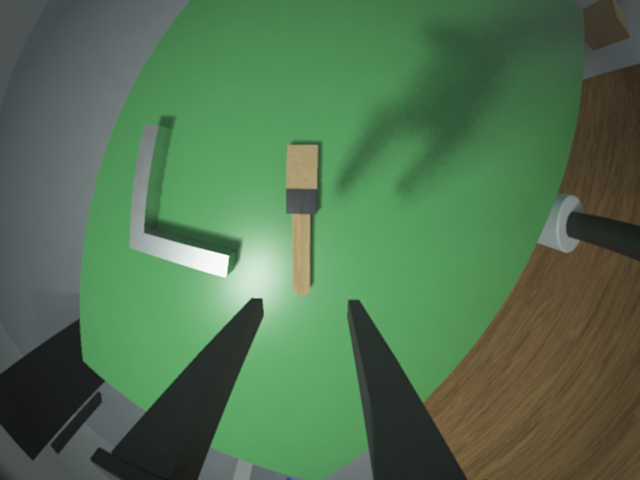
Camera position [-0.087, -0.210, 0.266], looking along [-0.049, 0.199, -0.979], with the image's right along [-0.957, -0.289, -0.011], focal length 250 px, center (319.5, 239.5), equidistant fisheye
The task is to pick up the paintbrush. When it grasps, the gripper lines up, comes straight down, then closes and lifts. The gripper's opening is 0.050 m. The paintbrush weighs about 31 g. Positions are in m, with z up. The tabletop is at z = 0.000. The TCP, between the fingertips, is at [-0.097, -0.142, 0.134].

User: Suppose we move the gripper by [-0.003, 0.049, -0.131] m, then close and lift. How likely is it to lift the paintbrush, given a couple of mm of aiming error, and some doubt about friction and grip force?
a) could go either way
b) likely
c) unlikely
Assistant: a

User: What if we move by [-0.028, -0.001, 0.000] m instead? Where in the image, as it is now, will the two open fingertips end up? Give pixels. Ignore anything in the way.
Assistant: [308, 317] and [390, 316]

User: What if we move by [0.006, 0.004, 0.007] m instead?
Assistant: [249, 313] and [335, 315]

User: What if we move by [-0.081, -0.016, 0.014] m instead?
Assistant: [405, 328] and [476, 320]

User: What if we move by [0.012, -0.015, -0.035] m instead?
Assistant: [262, 261] and [333, 262]

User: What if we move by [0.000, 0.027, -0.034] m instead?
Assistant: [266, 315] and [331, 317]

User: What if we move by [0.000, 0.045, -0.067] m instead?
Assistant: [269, 314] and [324, 316]

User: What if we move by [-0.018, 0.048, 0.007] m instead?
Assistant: [274, 376] and [349, 378]

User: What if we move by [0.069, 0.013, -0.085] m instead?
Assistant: [213, 255] and [262, 256]
